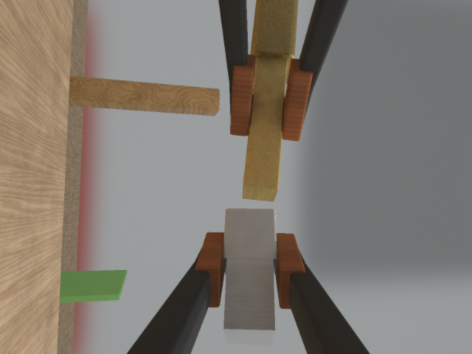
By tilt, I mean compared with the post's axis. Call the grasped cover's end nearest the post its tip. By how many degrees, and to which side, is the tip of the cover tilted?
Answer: 5° to the left
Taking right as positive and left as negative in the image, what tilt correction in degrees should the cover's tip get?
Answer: 5°
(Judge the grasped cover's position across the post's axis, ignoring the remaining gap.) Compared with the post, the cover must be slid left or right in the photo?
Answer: Right
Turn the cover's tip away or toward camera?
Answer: toward
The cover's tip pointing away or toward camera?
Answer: away
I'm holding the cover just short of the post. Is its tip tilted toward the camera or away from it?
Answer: Away from the camera.
